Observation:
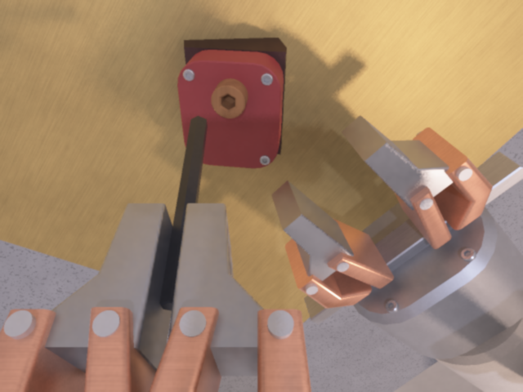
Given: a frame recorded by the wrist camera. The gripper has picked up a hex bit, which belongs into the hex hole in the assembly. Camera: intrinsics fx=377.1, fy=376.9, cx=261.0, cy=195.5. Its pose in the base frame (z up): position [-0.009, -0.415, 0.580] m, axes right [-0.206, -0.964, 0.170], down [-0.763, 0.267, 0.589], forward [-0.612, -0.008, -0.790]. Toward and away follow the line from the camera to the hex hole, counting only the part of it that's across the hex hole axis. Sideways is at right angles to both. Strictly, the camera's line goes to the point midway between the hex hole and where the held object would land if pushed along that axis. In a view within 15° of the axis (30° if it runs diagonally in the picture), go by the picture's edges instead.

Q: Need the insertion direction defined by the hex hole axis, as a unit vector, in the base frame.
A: [-0.06, -0.27, -0.96]
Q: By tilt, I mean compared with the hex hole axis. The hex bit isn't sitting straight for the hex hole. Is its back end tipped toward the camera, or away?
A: Away
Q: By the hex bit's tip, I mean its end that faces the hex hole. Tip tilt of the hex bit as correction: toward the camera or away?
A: As correction, the tip should be tilted 11° away from the camera.
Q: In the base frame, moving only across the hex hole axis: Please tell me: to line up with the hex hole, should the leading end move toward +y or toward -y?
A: -y
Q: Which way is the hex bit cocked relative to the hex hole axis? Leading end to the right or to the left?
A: Left
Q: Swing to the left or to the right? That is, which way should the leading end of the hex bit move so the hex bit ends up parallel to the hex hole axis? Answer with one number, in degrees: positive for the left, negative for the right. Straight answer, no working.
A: -13
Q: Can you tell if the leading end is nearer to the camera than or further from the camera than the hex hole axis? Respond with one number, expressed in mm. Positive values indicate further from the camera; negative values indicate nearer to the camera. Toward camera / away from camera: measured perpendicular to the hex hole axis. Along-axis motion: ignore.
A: -2.9
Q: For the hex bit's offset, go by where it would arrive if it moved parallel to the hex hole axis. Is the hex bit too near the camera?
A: Yes
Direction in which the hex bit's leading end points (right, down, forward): [0.00, -0.79, 0.61]
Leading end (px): (199,121)
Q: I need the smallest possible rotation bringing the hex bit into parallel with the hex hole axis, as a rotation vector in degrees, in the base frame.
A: [-3, 16, -5]
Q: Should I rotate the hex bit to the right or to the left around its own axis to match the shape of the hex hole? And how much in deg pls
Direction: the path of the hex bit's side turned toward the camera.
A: 0°
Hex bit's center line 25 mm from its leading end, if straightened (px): (175,164)
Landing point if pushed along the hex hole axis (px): (218,88)
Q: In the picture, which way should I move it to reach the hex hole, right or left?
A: right
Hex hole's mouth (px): (227,102)
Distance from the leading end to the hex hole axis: 6.2 mm
